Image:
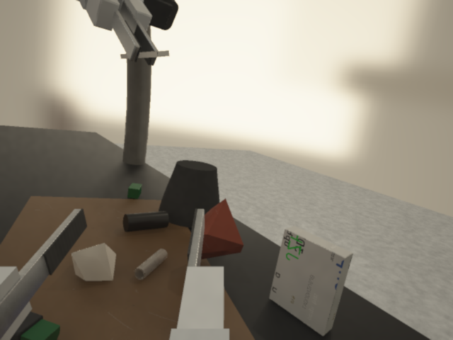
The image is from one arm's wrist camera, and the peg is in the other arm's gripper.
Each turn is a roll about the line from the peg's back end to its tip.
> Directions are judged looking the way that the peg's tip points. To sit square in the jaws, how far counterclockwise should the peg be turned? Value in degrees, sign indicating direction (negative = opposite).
+17
